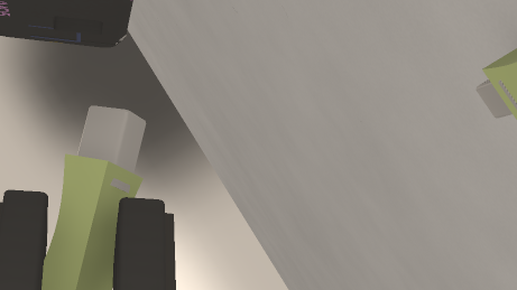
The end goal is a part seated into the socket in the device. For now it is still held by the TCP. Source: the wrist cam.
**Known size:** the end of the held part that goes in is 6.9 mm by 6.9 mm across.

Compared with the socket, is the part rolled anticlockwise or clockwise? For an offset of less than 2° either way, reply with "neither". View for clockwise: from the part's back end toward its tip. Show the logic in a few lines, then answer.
Across its tip, its midline runs from (98, 111) to (138, 116)
Matched to the socket, that would run from (96, 108) to (140, 118)
So it's rolled about 30° anticlockwise
=> anticlockwise
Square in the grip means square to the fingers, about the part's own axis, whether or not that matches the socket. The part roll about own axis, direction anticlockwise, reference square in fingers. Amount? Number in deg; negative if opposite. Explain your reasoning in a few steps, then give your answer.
Across its tip, its midline runs from (98, 111) to (138, 116)
Square in the fingers, that would run from (96, 108) to (140, 118)
So it's rolled about 30° anticlockwise
=> 30
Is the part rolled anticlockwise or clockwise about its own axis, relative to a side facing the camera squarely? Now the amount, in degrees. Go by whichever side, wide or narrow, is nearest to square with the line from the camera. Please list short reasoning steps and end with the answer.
Across its tip, its midline runs from (98, 111) to (138, 116)
Square to the camera, that would run from (96, 108) to (140, 118)
So it's rolled about 29° anticlockwise
=> 29° anticlockwise
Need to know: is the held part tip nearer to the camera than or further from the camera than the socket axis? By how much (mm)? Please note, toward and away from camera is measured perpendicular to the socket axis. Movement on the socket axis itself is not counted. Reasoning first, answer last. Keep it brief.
Tip at (118, 113), socket at (77, 25)
Gap along the axis ≈ 10.8 mm
Pushed straight in, it lands at (127, 43)
Its miss has a component of 11.6 px further from the camera
Scale that way ≈ 1.86 px/mm
Offset = 11.6 / 1.86 = 6.2 mm
=> 6.2 mm further
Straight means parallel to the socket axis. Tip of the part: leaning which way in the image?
Right
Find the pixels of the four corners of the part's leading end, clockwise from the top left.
(88, 104), (128, 109), (148, 122), (108, 117)
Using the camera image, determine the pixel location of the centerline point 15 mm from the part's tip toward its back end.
(94, 209)
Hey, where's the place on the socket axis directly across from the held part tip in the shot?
(67, 99)
